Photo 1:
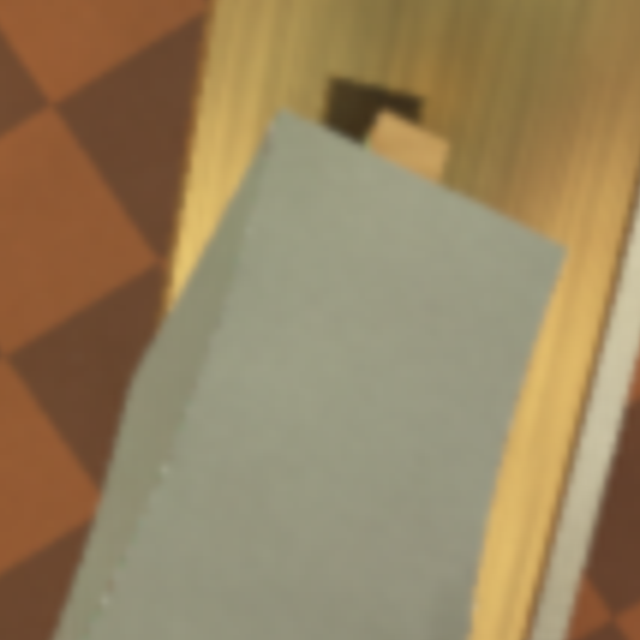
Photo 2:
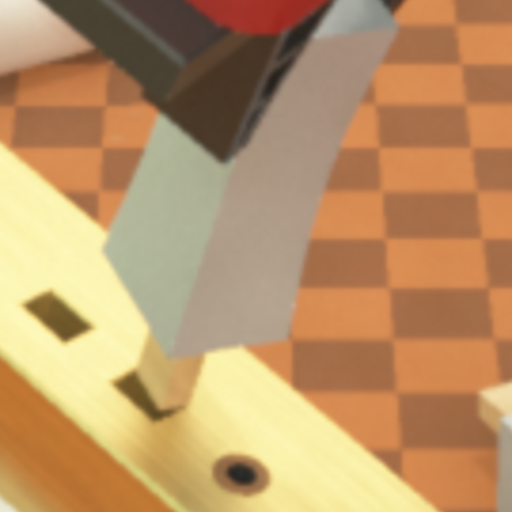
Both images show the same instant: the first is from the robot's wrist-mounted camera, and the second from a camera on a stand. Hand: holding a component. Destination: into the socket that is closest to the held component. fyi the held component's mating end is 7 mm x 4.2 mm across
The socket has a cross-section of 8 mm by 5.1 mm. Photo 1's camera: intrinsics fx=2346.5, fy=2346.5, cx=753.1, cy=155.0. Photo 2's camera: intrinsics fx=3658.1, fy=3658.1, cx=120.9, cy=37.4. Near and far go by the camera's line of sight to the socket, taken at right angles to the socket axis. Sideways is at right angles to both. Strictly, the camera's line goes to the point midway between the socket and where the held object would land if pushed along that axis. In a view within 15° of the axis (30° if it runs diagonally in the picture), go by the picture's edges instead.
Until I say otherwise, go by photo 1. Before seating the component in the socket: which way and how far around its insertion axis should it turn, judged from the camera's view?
counterclockwise 16°

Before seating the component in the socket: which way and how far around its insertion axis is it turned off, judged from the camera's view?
clockwise 16°

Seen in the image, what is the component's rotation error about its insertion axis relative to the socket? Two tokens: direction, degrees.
clockwise 16

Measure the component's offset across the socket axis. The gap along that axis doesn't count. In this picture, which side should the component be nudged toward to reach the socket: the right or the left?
It should be nudged toward the left.

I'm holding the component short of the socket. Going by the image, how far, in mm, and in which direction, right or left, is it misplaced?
1.8 mm, right

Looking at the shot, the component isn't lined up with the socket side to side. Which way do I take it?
Left

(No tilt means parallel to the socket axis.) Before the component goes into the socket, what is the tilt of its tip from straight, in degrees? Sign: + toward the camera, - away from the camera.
+3°

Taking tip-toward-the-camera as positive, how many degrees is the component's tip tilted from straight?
3 degrees

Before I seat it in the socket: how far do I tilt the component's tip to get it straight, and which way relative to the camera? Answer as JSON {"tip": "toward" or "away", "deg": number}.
{"tip": "away", "deg": 3}

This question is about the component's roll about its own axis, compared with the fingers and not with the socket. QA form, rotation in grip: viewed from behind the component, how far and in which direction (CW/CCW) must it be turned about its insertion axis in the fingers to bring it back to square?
29° CCW

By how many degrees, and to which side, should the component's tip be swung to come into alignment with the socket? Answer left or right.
3 degrees, right

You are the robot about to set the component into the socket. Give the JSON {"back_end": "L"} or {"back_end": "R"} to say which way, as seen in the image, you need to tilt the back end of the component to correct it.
{"back_end": "L"}
